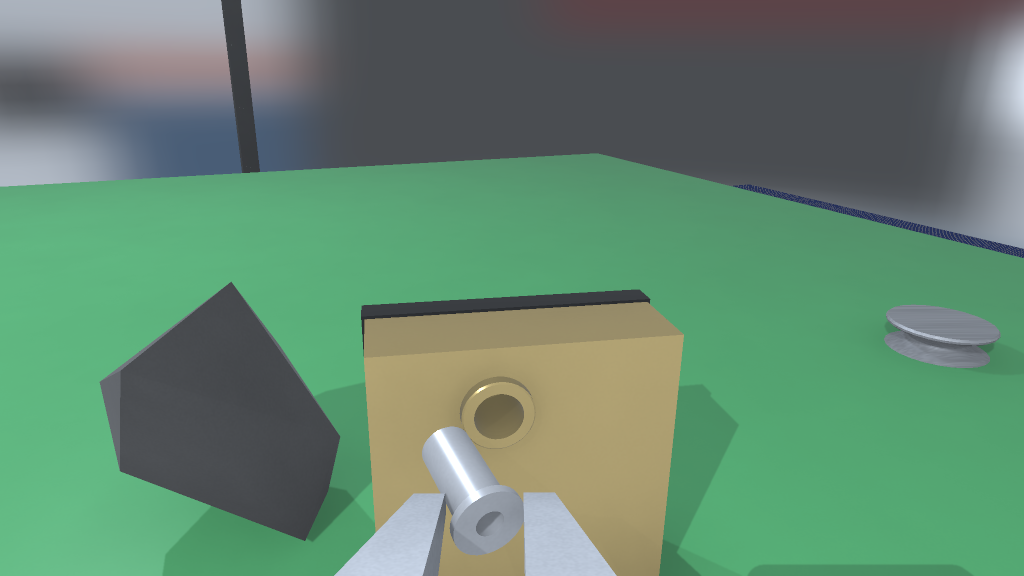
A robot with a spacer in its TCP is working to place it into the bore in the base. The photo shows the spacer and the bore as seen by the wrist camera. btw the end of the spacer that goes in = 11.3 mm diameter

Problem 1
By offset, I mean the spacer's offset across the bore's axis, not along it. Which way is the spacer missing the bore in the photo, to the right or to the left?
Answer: It's missing it to the left.
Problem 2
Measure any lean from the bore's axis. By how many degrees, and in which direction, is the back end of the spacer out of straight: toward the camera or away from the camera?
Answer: 9°, away from the camera
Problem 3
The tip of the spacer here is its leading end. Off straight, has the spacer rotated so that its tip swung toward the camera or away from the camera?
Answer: Toward the camera
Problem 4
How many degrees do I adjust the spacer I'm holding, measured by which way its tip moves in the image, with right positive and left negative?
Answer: 12°
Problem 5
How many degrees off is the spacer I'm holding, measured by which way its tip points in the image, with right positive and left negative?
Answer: -12°
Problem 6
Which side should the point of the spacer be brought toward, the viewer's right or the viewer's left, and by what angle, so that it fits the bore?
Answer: The viewer's right, 12°
